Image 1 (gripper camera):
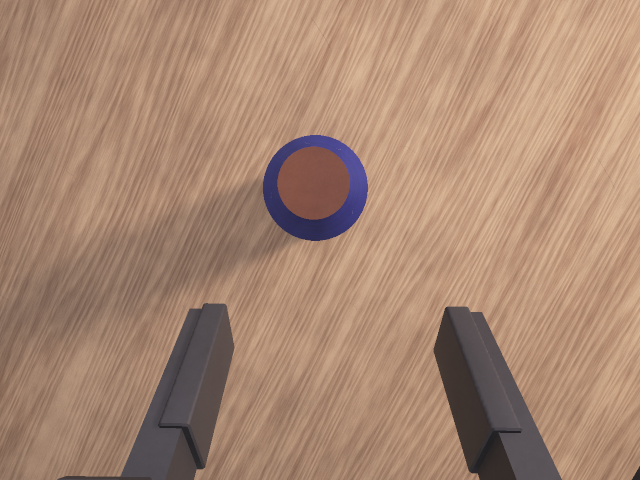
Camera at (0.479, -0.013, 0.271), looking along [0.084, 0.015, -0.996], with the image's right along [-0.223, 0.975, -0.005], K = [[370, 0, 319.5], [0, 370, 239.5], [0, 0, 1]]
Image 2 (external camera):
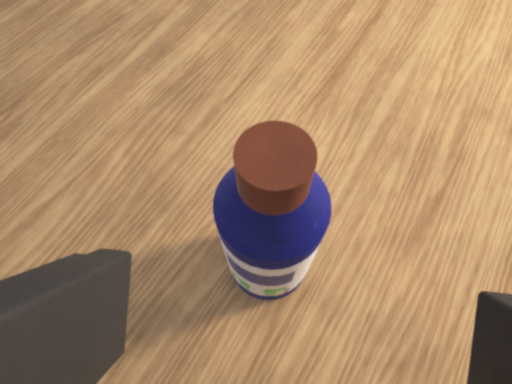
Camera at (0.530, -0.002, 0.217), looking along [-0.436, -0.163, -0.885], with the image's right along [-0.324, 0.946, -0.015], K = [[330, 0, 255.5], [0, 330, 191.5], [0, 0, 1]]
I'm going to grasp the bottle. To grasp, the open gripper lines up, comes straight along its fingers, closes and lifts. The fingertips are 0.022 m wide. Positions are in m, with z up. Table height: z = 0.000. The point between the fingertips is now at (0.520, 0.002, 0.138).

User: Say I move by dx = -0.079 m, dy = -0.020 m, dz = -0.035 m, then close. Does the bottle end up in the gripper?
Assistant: Yes
